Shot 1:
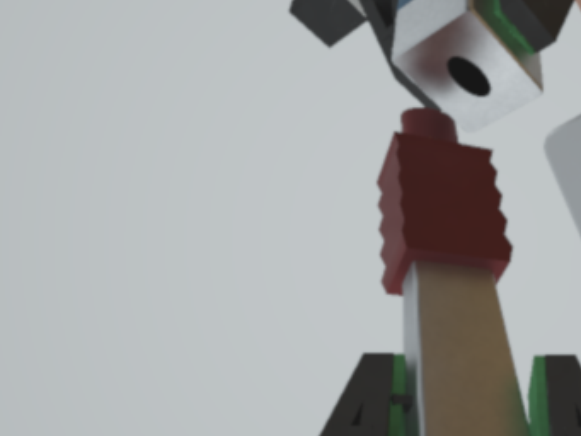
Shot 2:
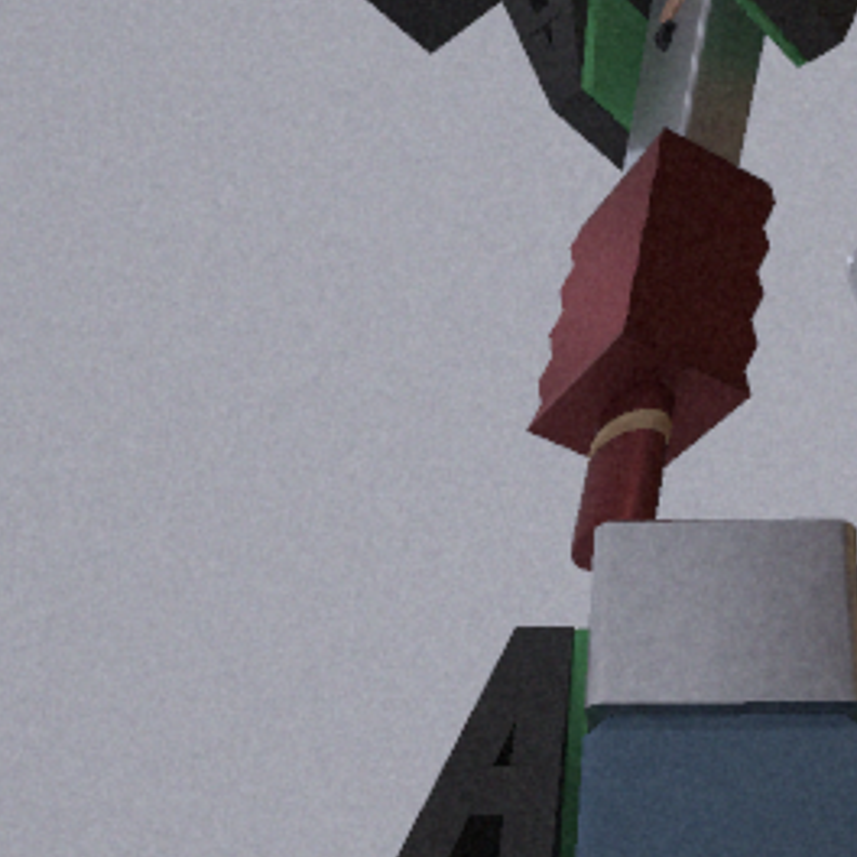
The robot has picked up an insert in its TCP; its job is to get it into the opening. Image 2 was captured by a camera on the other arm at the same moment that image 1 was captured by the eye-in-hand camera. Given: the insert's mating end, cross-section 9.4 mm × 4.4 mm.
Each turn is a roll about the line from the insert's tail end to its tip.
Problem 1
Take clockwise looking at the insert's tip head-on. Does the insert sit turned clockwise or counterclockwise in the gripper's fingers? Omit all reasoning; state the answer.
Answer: Counterclockwise
